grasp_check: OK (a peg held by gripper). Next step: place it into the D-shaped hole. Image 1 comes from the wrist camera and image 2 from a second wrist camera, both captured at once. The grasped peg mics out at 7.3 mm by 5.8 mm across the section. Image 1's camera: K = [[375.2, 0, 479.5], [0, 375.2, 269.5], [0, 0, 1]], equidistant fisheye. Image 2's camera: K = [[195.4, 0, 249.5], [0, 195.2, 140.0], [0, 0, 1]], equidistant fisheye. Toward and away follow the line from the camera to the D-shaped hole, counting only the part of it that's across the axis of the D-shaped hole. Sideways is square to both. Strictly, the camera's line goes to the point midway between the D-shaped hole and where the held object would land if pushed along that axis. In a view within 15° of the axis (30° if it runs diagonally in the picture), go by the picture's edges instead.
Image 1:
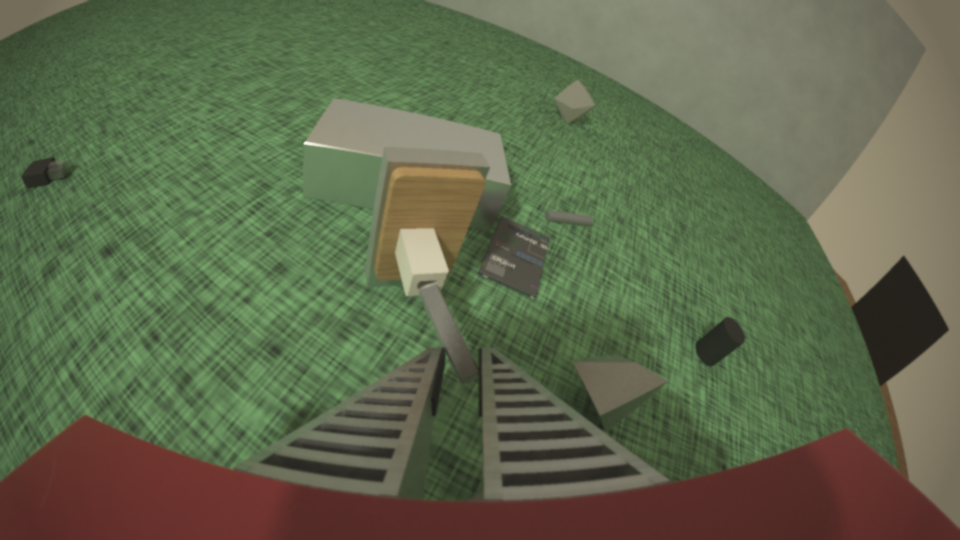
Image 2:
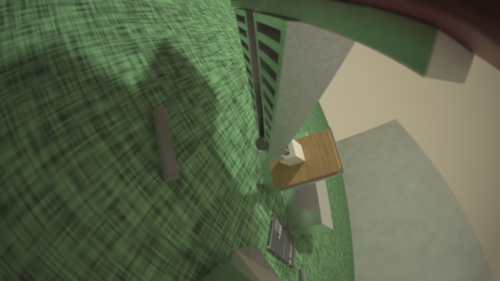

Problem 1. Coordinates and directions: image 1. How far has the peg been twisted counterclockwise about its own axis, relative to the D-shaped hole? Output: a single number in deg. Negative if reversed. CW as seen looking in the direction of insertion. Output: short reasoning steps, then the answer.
Across its tip, its midline runs from (419, 293) to (437, 285)
Matched to the D-shaped hole, that would run from (419, 291) to (437, 287)
So it's rolled about 20° counterclockwise
=> 20
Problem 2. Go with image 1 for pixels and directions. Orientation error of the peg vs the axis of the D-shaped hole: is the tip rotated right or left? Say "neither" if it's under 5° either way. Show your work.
Tip at (428, 289)
30 mm back along its center line: (462, 362)
If it were straight, that would be at (452, 364)
The difference has a component of 10.7 px right
At about 3.13 px/mm, that's 10.7 / 3.13 = 3.4 mm
Its back end leans asin(3.4 / 30) = 7° that way, so its tip points left
=> Left
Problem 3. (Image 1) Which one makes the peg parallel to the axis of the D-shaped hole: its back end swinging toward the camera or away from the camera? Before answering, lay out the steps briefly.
If it were straight, the peg would be seen about 56° from end-on
It's seen about 59° from end-on
Its back end leans 59 - 56 = 3° away from the camera, so its tip points toward the camera
=> Toward
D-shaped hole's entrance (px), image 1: (427, 284)
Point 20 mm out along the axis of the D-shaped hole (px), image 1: (441, 331)
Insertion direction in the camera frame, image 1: [-0.32, -0.77, 0.56]
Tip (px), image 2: (284, 149)
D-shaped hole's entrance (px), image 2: (285, 150)
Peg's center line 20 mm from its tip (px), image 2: (273, 146)
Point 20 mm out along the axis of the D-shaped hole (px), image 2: (273, 143)
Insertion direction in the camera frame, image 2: [0.52, 0.25, 0.81]
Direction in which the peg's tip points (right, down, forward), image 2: [0.50, 0.13, 0.86]
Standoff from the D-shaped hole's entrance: 2.2 mm
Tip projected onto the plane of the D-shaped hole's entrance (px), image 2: (285, 150)
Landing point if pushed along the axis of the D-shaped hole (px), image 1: (426, 284)
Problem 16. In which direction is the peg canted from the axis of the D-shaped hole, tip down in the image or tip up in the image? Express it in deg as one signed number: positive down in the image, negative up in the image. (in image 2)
-5
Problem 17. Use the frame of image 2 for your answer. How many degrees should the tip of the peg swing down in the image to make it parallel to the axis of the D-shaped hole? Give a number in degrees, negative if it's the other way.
5
